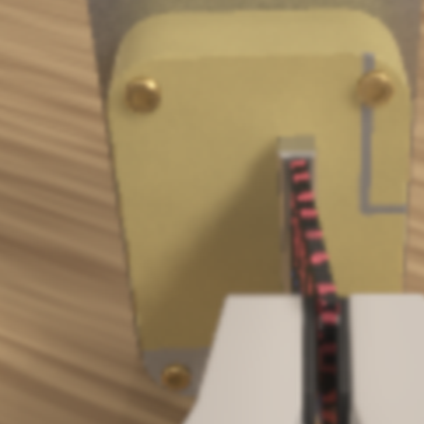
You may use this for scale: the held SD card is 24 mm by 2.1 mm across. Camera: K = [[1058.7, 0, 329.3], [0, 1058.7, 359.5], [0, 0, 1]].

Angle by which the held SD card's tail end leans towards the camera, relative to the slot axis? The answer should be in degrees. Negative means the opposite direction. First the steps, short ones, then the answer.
If it were straight, the held SD card would be seen about 33° from end-on
It's seen about 36° from end-on
Its tail end leans 36 - 33 = 3° further from the camera, so its leading end points nearer to the camera
Answer: -3

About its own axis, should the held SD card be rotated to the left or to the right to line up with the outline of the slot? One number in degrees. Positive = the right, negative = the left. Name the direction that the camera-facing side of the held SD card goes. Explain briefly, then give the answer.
Across its leading end, its midline runs from (291, 229) to (305, 228)
Matched to the slot, that would run from (291, 229) to (305, 228)
So it's rolled about 0°
Answer: 0

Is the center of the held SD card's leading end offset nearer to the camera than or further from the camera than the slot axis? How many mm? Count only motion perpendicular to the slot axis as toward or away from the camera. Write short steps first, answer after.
Leading end at (298, 228), slot at (299, 234)
Gap along the axis ≈ 0.8 mm
Pushed straight in, it lands at (298, 226)
Its miss has a component of 8.8 px nearer to the camera
Scale that way ≈ 5.62 px/mm
Offset = 8.8 / 5.62 = 1.6 mm
Answer: 1.6 mm nearer

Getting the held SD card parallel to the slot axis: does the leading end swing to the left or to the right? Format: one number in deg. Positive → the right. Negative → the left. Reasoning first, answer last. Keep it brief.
Leading end at (298, 228)
30 mm back along its center line: (327, 364)
If it were straight, that would be at (309, 357)
The difference has a component of 17.4 px to the right
At about 7.81 px/mm, that's 17.4 / 7.81 = 2.2 mm
Its tail end leans asin(2.2 / 30) = 4° that way, so its leading end points to the left
Answer: 4

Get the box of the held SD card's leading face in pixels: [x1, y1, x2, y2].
[290, 158, 306, 292]

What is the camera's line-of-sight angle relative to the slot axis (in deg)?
33

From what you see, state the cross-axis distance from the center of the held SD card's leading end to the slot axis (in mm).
1.6
